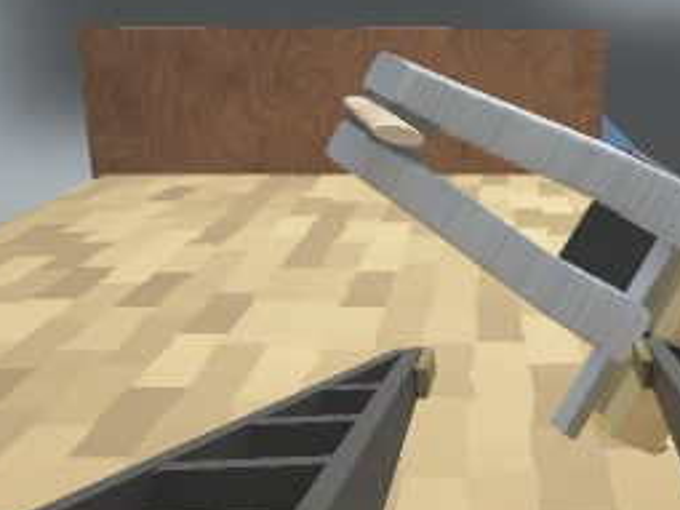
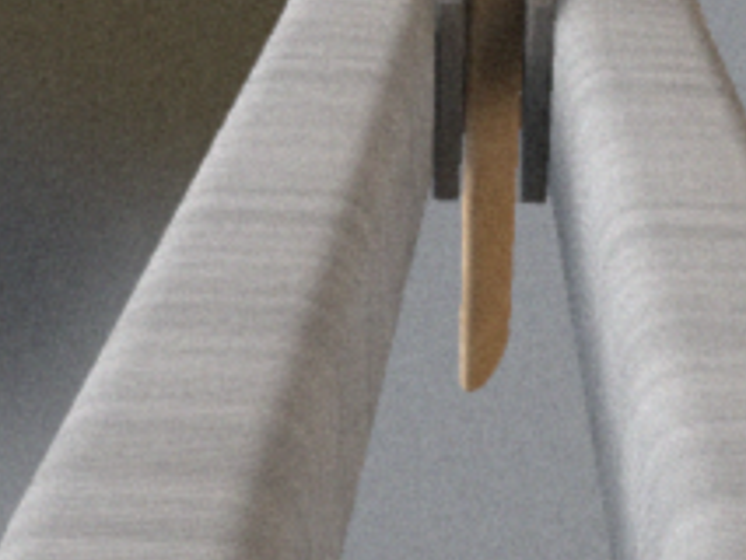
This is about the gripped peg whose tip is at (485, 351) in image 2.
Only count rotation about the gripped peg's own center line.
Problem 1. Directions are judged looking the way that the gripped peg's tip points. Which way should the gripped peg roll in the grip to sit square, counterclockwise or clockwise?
Counterclockwise

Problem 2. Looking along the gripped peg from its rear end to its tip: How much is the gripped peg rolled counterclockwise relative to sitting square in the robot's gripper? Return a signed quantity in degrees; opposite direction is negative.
-19

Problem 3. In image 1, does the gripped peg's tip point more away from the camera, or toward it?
Toward

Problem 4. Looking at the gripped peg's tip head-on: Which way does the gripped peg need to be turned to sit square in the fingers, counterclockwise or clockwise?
Clockwise
